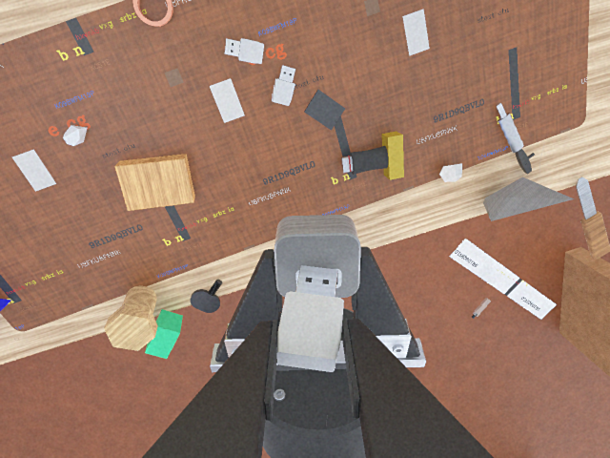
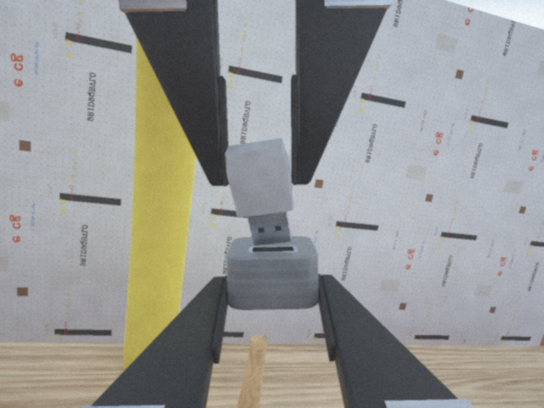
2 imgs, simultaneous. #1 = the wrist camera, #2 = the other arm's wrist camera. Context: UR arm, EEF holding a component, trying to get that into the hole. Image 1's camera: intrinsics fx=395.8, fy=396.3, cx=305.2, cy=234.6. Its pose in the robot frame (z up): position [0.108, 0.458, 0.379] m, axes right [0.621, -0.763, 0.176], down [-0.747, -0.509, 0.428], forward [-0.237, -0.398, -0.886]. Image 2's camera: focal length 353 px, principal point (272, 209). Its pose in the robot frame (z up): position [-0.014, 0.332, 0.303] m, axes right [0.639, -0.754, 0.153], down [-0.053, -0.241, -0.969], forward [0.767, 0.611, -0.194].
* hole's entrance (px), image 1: (318, 278)
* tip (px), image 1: (318, 271)
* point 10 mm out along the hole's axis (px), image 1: (320, 295)
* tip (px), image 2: (272, 240)
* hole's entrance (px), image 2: (273, 249)
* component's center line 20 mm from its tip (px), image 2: (261, 184)
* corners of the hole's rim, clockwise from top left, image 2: (253, 247), (293, 246), (294, 251), (252, 252)
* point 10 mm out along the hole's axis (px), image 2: (272, 217)
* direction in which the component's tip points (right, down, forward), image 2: [0.16, 0.85, 0.50]
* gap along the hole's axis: 1.9 mm
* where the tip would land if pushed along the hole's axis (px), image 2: (273, 245)
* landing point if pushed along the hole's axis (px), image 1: (318, 268)

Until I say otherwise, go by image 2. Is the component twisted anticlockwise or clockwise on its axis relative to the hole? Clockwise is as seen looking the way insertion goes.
clockwise

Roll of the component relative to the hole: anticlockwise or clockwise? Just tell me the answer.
clockwise

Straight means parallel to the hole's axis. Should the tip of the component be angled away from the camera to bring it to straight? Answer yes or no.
no

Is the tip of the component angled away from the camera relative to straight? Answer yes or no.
yes

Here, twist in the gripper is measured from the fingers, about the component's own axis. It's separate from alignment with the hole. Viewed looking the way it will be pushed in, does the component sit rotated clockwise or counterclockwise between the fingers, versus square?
clockwise

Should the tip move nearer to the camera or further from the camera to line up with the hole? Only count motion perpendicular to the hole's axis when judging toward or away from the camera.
nearer

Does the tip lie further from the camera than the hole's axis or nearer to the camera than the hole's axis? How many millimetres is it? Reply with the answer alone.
further, 3.9 mm

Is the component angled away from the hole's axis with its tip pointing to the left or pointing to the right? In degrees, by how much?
right, 9°

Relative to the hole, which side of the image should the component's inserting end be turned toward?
Left

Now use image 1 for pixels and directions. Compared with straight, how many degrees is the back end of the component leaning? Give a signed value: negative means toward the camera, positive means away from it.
+19°

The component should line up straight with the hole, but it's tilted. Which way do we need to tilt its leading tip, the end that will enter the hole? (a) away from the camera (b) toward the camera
a
